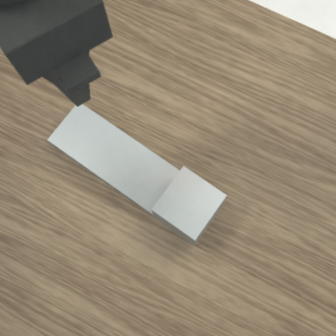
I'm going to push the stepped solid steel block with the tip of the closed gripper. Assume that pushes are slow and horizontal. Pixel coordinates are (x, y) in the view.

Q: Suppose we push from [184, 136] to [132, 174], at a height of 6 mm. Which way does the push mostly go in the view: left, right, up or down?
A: left

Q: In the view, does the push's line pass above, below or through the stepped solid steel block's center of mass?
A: Above it

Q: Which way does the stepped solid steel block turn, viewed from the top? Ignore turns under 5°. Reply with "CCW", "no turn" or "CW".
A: CCW
